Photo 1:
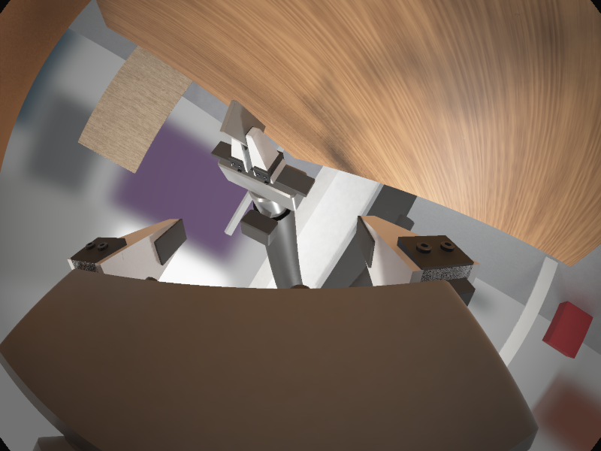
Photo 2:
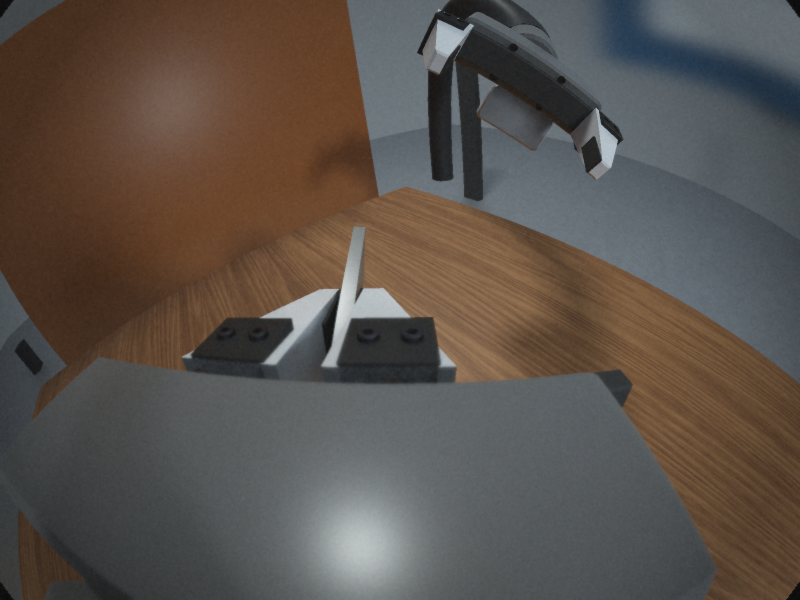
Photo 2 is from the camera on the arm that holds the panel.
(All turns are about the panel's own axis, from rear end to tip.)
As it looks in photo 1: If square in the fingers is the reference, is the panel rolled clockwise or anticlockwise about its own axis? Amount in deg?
7 degrees anticlockwise

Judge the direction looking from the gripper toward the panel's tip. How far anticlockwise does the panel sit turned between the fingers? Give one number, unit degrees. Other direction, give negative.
-7

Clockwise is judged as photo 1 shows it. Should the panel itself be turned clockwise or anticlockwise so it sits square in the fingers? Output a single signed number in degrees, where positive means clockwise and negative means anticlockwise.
7

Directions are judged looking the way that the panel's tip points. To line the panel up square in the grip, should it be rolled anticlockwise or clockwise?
Anticlockwise
